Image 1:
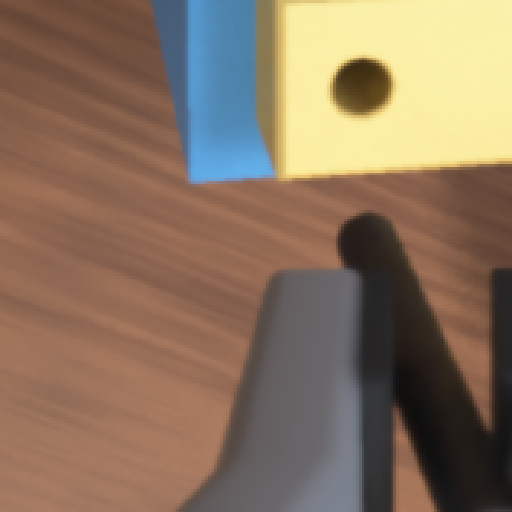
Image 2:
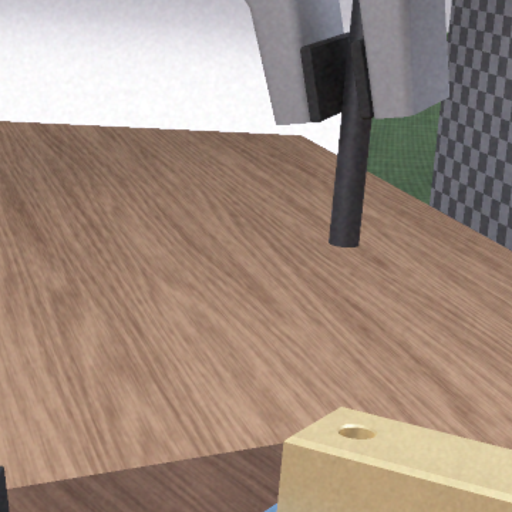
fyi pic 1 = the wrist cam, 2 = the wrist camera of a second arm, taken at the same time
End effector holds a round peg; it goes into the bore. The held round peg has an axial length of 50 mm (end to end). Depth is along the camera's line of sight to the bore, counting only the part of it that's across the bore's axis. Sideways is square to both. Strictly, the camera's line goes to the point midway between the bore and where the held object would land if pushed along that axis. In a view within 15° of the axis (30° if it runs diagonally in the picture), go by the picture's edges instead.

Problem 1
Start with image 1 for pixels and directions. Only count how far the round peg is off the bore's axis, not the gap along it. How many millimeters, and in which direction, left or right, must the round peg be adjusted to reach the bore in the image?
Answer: 6.5 mm, right
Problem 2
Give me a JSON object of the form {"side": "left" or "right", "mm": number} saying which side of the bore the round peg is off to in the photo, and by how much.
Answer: {"side": "left", "mm": 6.5}
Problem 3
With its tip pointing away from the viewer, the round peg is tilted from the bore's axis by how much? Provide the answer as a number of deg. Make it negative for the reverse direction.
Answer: 0
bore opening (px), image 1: (362, 87)
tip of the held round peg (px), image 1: (366, 240)
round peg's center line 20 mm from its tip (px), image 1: (408, 339)
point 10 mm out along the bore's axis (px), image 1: (378, 118)
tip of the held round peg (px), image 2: (343, 244)
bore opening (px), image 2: (357, 431)
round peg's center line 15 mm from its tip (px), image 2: (351, 169)
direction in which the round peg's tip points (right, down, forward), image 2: [-0.11, 0.99, 0.13]
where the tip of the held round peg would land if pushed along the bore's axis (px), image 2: (325, 426)
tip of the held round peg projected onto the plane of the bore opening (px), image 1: (309, 103)
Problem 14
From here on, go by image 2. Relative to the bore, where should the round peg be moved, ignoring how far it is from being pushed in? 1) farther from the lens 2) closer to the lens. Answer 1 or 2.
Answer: 2
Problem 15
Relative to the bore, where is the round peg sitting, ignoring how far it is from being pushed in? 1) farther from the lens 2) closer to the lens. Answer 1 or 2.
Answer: 1
